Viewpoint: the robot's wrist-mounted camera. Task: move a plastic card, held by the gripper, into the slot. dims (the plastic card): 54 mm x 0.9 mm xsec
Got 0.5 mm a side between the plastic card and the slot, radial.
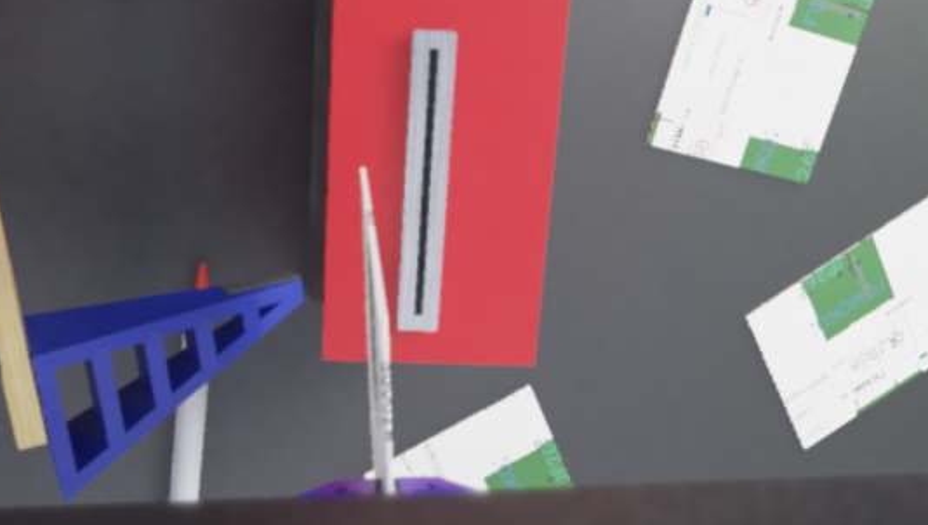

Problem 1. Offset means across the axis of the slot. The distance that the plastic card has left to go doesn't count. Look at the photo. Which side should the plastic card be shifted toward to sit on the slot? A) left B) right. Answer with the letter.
B

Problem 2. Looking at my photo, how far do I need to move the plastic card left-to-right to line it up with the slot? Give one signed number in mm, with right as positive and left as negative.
+12.4 mm

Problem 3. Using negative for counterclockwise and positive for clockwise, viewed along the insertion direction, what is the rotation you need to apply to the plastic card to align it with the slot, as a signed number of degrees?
+4.7°

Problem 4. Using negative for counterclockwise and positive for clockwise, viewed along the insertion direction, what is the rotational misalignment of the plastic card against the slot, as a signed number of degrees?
-4.7°

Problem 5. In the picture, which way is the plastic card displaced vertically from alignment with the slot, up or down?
Down

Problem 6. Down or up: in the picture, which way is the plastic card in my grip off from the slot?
down
